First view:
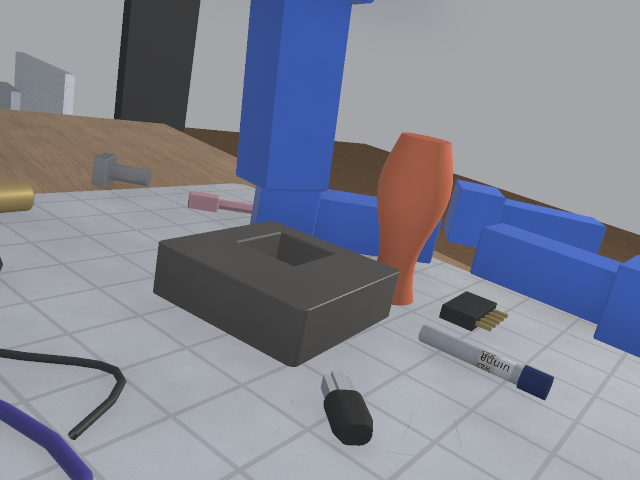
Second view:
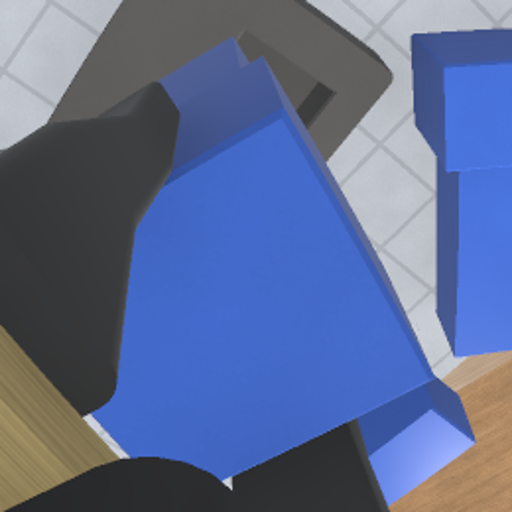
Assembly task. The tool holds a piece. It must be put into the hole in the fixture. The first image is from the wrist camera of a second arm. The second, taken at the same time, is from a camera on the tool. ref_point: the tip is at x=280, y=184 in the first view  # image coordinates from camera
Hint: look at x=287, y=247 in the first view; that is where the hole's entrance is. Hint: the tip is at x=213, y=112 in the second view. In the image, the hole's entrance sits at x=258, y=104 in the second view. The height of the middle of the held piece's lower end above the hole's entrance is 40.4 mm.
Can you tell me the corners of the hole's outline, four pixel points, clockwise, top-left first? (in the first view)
x=237, y=241, x=281, y=232, x=334, y=253, x=294, y=265

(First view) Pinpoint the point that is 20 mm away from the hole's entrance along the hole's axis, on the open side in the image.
x=293, y=215

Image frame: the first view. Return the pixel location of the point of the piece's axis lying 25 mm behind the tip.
x=285, y=138

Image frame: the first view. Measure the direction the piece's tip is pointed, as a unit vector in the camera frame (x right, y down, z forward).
[-0.12, 0.96, 0.26]

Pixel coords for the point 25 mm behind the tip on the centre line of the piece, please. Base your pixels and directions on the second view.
x=213, y=133

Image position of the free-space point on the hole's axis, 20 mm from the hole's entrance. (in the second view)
x=260, y=121

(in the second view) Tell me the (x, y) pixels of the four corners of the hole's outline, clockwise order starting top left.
x=245, y=30, x=334, y=92, x=270, y=173, x=182, y=117

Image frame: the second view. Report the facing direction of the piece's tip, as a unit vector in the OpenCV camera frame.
[-0.05, -0.51, 0.86]

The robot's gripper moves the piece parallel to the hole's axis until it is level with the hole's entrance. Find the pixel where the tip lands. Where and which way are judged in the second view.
x=215, y=79

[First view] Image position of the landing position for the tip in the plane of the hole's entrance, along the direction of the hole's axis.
x=268, y=253

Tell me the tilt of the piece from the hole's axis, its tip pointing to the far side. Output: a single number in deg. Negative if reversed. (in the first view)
-1

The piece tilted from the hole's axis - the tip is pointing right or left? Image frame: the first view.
Right

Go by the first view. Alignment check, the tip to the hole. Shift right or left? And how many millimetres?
9.9 mm right

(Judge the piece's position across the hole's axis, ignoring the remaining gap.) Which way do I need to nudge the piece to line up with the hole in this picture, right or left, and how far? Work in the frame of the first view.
Right, 9.9 mm

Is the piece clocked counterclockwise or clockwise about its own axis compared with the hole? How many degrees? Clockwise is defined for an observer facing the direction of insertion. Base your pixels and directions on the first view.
24° clockwise

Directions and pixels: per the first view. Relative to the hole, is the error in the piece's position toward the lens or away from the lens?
Toward the lens

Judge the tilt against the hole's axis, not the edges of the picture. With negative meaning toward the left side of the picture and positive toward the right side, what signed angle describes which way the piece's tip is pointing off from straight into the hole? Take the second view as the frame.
-2°

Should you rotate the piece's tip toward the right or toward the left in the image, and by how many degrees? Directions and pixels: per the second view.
Toward the right, 2°

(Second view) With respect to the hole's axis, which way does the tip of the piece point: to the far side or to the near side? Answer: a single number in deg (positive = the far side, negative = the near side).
4

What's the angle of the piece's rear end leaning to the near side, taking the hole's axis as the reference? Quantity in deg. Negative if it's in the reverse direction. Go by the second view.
4
